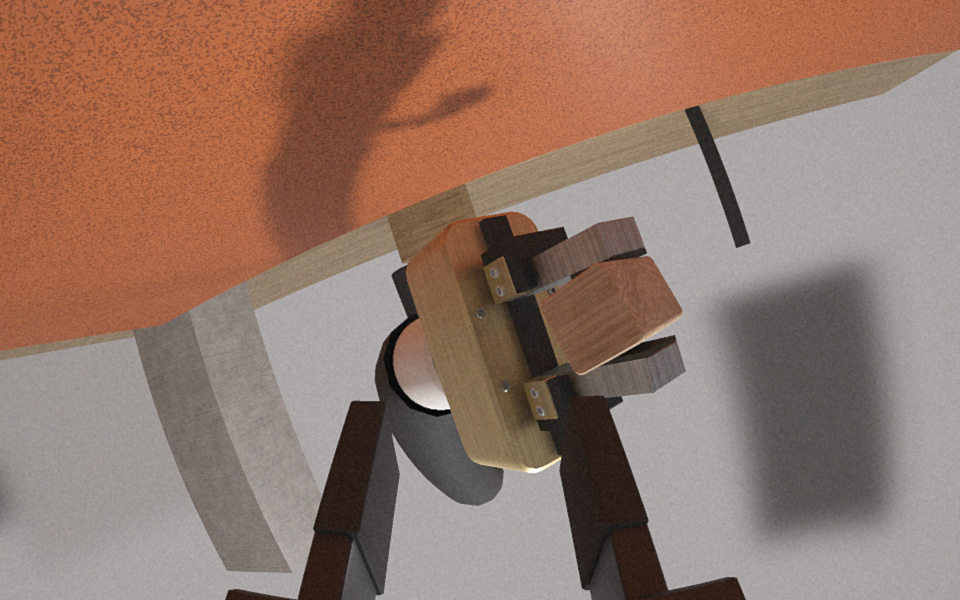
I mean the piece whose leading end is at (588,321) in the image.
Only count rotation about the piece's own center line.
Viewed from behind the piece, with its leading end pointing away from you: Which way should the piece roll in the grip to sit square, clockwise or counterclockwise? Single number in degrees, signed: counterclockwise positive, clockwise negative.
13
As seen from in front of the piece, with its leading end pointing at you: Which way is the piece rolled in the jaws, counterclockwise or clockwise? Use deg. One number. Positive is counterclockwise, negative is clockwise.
13
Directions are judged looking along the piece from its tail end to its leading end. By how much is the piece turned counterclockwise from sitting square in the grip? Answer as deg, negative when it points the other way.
-13
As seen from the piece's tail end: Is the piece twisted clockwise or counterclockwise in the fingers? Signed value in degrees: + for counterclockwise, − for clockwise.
-13
